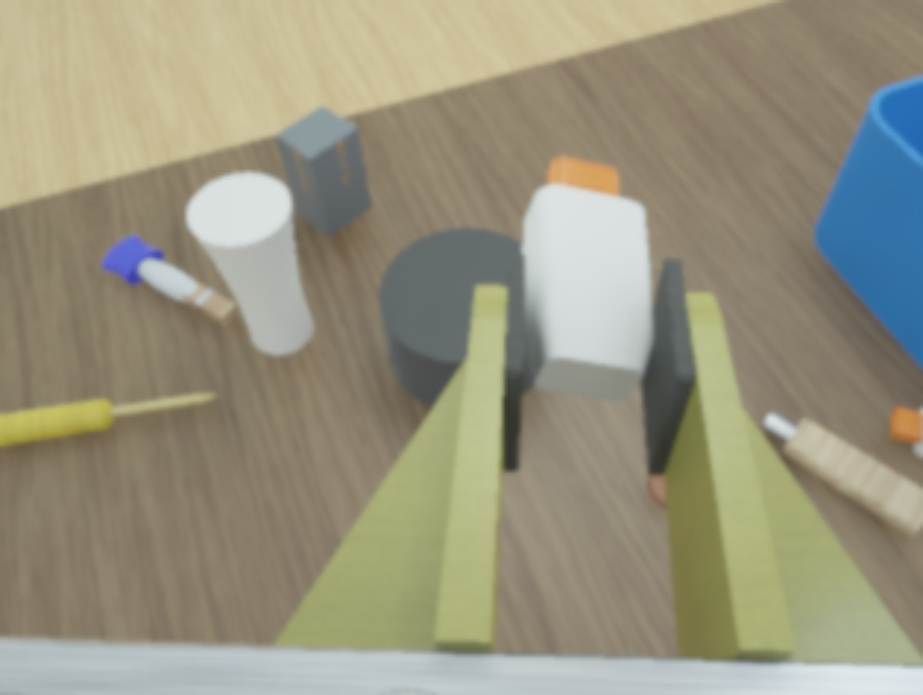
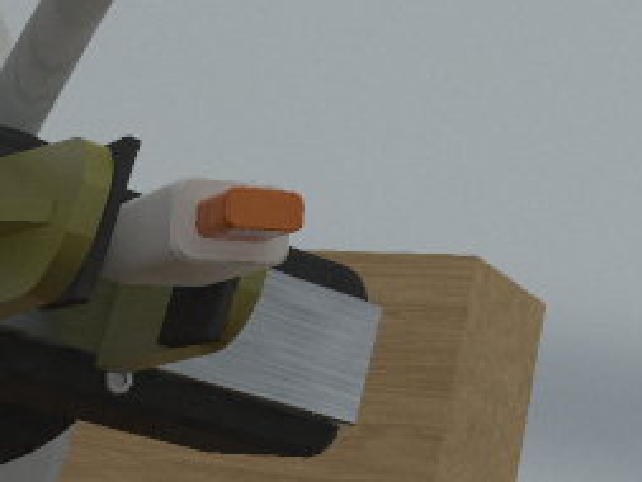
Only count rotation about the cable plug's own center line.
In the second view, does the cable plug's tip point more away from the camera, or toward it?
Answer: Toward
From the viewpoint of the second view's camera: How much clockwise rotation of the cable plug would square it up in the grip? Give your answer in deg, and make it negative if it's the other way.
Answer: 14
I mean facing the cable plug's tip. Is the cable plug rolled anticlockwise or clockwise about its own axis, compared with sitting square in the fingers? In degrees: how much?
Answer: Anticlockwise, 14°
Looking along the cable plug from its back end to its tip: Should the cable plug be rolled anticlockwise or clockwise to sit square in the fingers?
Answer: Anticlockwise
